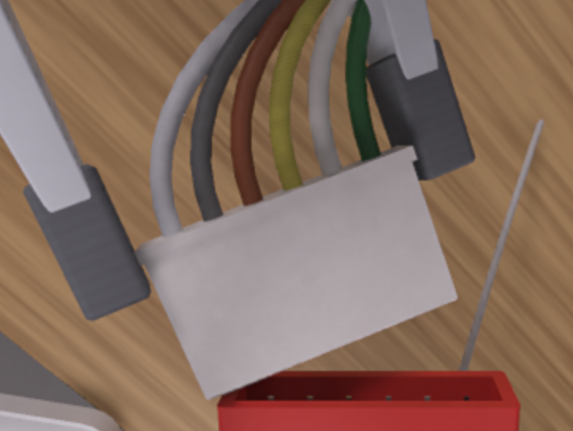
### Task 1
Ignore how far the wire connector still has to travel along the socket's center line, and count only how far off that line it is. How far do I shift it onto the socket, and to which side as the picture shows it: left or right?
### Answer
6 mm to the right
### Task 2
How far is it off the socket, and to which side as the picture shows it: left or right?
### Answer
6 mm to the left
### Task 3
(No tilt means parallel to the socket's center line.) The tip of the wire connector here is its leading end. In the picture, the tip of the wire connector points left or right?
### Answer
right
